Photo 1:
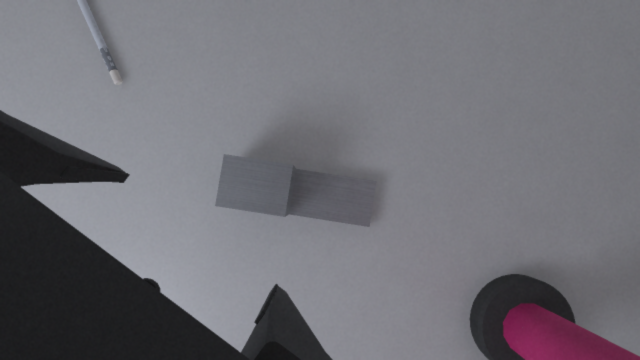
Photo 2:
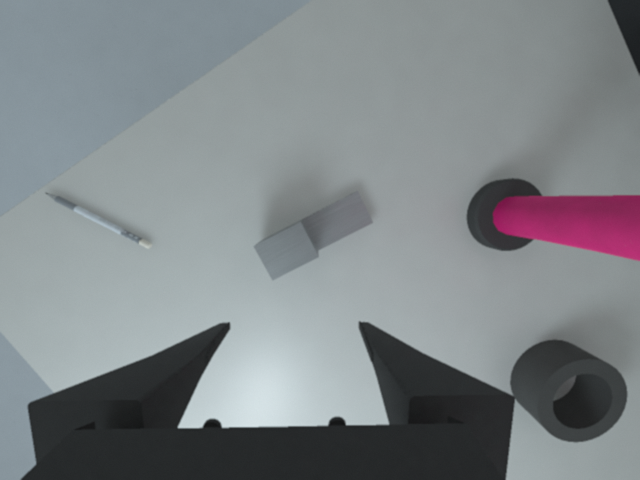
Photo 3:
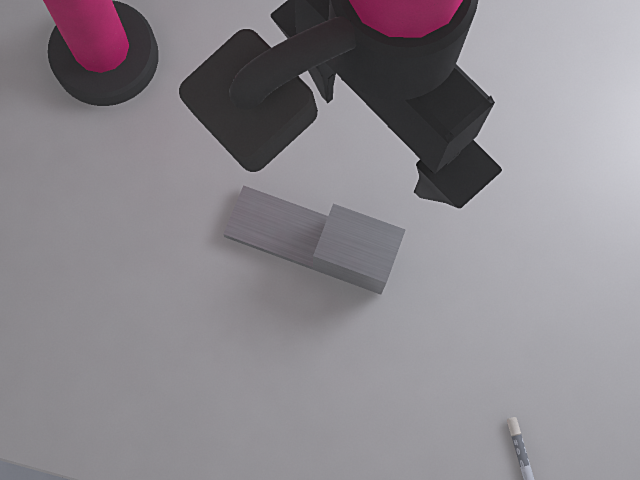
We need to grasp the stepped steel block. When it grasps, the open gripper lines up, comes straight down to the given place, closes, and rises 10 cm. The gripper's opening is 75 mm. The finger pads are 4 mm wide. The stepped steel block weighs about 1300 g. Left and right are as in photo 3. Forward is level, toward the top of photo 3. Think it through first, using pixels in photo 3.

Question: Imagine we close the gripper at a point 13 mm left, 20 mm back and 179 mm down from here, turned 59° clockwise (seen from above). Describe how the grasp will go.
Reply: Open fingertips: (327, 290) and (354, 201)
Their height above the table: 19 mm
Way in: clear.
The fingers overlap it by 32 mm from their tips.
Width at the pads: 43 mm
Once gripped, the pads press on it head-on.
Weight: about 1300 g
Center of mass: (340, 245), 1 mm horizontally from the middle of where it's gripped
The pads can hold that.
Answer: It's held firmly, and lifts cleanly.
